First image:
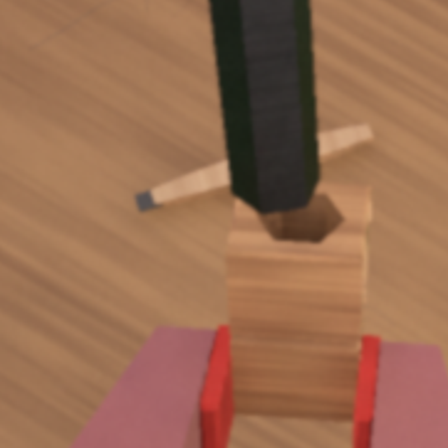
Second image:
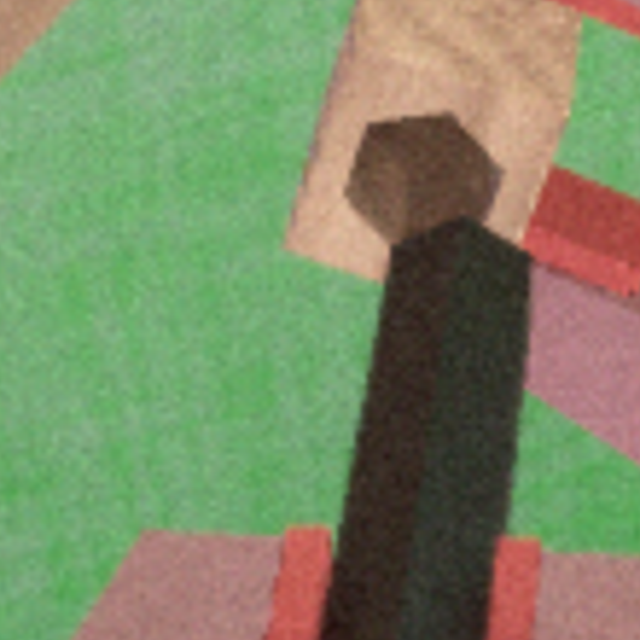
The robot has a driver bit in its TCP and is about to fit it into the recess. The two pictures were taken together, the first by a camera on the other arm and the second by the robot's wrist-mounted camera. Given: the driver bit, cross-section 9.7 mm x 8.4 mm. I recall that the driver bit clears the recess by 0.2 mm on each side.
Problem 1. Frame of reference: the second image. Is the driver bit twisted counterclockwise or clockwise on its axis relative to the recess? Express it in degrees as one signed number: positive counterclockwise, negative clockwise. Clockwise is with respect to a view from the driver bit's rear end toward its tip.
18

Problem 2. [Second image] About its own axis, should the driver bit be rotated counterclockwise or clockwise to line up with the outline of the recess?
Clockwise

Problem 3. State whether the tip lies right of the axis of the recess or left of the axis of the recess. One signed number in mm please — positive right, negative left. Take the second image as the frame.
3.4

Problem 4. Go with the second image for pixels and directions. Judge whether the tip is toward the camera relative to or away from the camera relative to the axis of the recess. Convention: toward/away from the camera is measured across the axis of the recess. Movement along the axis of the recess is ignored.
Away

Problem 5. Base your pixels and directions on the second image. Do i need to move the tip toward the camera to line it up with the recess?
Yes

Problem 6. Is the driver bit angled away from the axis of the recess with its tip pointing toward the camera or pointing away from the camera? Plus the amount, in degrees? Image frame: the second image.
3 degrees toward

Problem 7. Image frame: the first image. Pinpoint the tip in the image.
(276, 190)

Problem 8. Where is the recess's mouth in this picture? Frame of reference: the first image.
(300, 216)

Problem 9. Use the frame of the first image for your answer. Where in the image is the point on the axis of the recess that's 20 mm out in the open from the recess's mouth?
(299, 65)

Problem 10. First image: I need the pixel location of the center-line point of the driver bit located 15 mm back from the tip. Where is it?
(266, 73)

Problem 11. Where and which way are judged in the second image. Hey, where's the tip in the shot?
(462, 281)

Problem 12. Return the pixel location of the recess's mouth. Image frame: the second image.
(423, 184)

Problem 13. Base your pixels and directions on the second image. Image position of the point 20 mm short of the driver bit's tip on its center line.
(436, 460)

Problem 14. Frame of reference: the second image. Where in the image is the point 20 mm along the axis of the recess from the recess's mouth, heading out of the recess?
(392, 334)

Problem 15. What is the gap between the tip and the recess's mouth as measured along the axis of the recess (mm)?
6.4

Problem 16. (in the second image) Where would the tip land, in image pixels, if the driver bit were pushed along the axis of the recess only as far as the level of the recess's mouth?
(470, 234)

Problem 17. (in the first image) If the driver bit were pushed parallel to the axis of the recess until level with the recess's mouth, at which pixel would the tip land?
(277, 236)

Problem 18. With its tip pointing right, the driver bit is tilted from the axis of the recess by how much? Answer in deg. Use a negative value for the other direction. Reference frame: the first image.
3

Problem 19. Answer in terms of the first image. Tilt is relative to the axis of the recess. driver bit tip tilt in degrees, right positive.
3

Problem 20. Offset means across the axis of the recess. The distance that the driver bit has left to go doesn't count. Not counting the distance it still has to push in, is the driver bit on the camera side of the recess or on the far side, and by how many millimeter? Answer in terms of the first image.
On the camera side, 3.5 mm.
